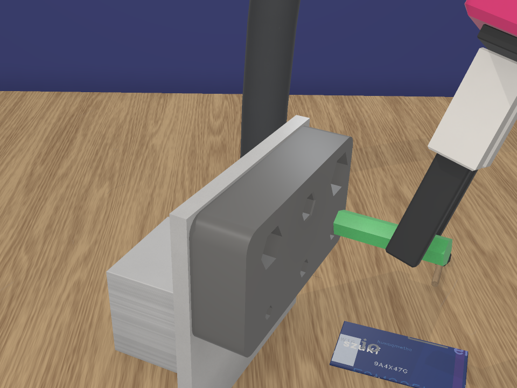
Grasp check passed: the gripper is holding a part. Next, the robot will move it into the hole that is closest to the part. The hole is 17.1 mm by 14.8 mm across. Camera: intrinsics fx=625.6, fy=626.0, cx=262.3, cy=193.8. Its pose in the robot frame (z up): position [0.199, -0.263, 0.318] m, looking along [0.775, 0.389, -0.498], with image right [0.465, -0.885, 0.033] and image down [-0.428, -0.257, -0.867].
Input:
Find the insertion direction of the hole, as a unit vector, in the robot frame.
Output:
[0.00, 1.00, 0.00]
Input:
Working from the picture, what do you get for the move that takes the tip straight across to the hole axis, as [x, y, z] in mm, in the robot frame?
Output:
[-0.2, 0.0, 3.9]
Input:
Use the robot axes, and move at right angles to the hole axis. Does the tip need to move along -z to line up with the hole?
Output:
no
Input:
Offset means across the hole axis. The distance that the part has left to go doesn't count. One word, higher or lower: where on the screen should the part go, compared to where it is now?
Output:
higher
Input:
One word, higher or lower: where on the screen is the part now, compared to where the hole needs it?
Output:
lower
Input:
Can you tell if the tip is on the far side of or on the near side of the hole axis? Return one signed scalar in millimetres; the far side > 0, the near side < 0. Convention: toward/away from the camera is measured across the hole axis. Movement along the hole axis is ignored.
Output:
2
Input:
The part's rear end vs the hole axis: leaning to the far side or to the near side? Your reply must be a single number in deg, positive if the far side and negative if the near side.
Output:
-6.2
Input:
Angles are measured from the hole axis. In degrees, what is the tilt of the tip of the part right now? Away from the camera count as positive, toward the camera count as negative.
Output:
+6.2°
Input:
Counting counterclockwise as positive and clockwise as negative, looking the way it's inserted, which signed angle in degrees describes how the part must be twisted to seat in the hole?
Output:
21.6°
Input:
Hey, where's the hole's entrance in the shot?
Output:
(309, 207)
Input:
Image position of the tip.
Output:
(339, 221)
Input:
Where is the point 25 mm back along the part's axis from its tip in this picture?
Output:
(380, 233)
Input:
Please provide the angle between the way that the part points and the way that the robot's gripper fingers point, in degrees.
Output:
74.5
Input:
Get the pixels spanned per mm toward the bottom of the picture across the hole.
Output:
1.7
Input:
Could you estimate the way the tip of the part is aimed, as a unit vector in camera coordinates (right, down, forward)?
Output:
[-0.84, -0.23, 0.49]
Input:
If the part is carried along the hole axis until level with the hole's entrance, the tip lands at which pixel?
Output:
(308, 212)
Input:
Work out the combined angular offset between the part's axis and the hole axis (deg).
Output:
6.2
